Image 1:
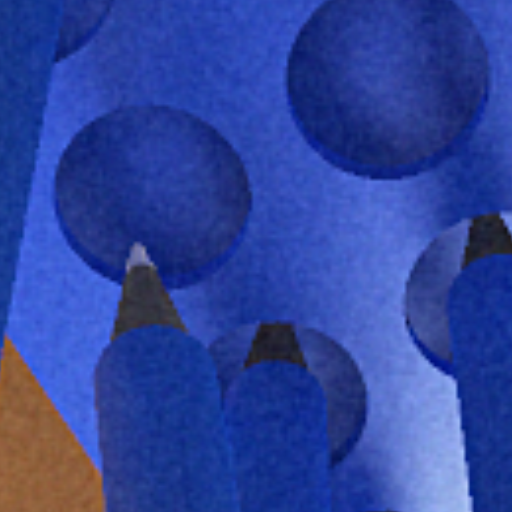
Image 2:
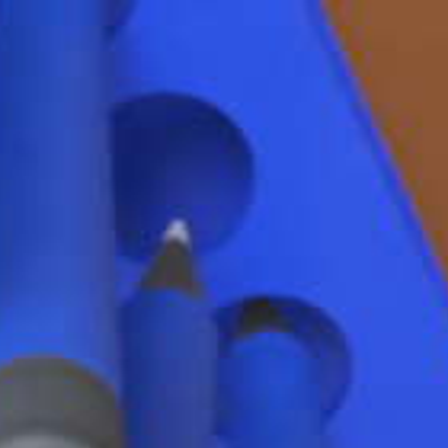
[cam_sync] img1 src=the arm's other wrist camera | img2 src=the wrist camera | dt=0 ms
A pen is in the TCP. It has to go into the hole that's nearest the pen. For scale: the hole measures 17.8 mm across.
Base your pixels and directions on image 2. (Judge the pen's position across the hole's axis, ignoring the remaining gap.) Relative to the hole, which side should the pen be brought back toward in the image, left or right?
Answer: Left
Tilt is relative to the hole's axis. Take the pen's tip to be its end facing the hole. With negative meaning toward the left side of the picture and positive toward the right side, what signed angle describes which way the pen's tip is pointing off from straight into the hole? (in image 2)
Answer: +6°
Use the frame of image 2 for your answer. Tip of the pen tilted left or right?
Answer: Right
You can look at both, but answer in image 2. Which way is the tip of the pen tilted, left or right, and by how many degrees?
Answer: Right, 6 degrees
